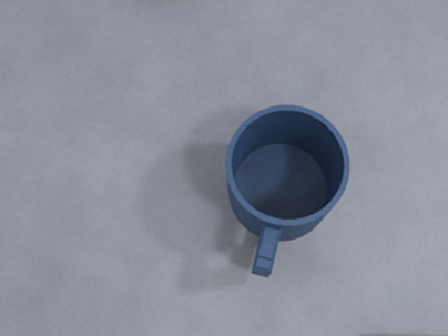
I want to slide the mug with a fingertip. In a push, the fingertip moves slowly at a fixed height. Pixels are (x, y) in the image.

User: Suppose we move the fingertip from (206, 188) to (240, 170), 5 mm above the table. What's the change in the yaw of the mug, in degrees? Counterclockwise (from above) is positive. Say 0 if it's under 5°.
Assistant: -21
